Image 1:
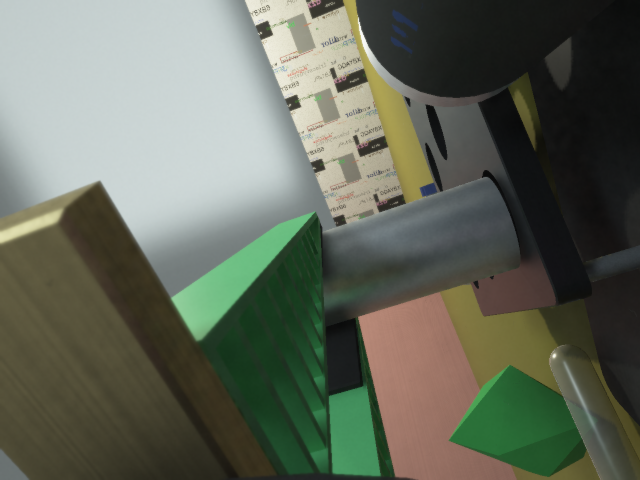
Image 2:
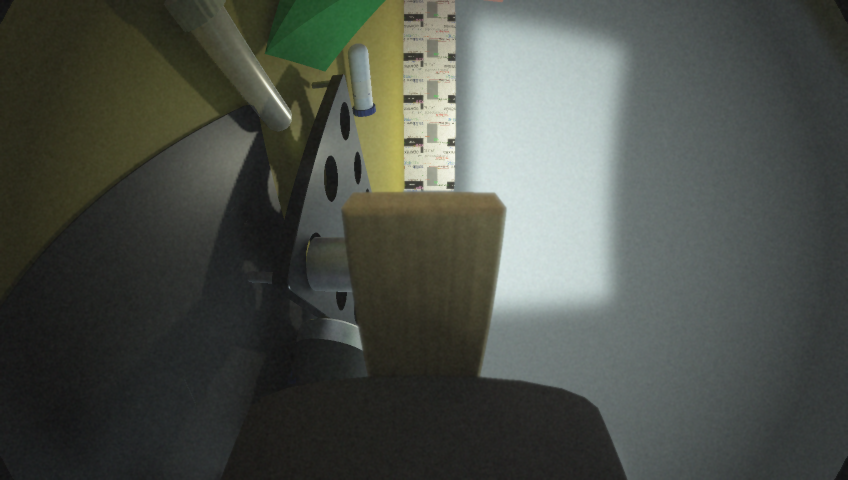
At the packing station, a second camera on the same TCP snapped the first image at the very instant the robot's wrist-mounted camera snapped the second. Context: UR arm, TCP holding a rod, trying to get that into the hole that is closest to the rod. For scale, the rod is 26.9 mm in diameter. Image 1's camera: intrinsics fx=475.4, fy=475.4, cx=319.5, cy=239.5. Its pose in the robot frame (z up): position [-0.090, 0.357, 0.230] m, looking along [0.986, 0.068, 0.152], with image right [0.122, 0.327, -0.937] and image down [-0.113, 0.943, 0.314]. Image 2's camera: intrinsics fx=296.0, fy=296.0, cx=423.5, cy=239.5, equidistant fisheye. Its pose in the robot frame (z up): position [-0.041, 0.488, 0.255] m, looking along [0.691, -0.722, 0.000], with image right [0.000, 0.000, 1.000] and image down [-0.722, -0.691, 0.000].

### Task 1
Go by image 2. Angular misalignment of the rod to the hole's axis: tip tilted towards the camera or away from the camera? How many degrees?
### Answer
0°
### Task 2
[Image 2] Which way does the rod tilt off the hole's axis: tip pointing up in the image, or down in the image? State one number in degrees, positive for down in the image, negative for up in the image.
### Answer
0
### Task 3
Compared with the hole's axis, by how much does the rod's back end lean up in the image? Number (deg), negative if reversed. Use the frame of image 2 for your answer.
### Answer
0
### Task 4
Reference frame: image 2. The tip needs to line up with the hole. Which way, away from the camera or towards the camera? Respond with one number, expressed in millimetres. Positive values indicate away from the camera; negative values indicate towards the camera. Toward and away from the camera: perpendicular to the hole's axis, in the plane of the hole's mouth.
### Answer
+3
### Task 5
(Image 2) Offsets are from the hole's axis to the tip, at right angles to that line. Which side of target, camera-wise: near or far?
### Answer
Near.
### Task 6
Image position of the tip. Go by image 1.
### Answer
[500, 222]
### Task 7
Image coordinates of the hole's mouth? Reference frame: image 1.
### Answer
[500, 216]
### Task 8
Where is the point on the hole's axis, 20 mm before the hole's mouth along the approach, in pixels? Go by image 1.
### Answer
[432, 238]
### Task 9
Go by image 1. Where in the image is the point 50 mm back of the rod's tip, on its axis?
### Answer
[332, 276]
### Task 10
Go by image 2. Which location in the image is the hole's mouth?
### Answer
[316, 259]
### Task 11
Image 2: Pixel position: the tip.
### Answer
[316, 264]
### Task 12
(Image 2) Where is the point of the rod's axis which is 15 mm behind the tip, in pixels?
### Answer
[344, 264]
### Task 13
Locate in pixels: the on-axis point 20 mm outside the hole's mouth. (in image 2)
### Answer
[353, 260]
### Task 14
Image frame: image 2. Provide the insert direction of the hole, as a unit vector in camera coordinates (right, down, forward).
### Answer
[-1.00, 0.00, 0.00]
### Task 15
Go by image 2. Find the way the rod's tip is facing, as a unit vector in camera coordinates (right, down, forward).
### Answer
[-1.00, 0.00, 0.00]
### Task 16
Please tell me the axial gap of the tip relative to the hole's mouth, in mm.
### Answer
1 mm
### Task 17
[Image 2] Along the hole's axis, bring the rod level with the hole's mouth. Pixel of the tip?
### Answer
[314, 263]
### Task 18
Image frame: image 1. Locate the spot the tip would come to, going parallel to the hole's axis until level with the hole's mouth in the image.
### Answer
[504, 221]
